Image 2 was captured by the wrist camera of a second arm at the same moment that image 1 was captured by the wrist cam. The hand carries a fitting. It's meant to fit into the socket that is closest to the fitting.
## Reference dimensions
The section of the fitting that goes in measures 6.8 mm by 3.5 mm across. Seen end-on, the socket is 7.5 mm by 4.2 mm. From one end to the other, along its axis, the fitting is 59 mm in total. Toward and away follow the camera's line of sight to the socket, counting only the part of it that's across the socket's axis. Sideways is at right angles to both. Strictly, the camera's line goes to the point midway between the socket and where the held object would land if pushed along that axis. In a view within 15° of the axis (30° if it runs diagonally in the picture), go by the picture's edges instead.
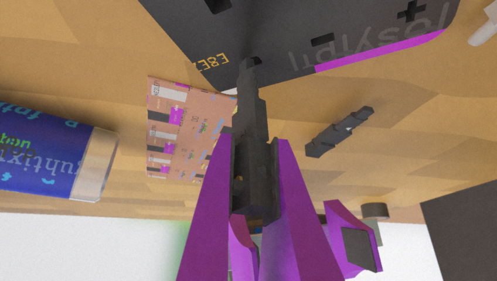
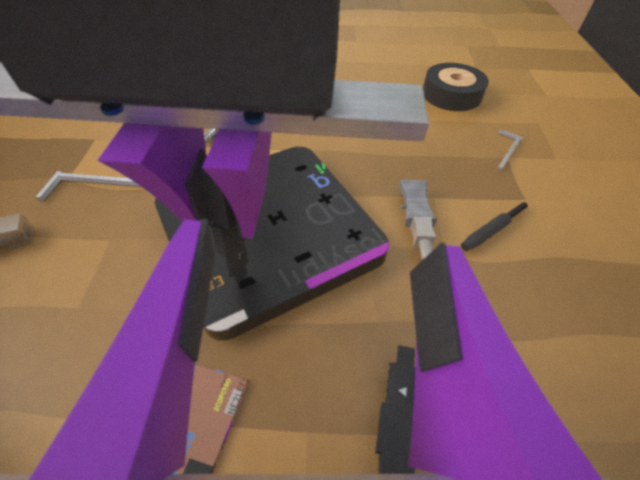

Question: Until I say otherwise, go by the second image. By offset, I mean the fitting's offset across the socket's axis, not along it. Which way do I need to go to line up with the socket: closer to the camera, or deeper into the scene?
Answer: Closer to the camera.
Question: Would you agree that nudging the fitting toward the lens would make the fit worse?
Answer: No
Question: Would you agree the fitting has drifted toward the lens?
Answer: No
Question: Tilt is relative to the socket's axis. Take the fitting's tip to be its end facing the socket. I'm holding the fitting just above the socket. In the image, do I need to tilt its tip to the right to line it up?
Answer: Yes
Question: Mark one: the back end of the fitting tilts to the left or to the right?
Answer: right
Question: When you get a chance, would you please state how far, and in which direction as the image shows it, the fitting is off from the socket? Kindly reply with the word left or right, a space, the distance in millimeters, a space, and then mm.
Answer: left 2 mm
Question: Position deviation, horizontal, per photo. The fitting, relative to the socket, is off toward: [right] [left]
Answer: Left
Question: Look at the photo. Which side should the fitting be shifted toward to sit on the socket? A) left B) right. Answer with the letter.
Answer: B
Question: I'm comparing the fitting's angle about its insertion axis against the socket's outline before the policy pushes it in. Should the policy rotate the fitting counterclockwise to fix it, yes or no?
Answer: No.
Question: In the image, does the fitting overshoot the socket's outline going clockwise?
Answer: No.
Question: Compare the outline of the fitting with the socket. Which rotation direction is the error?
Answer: Counterclockwise
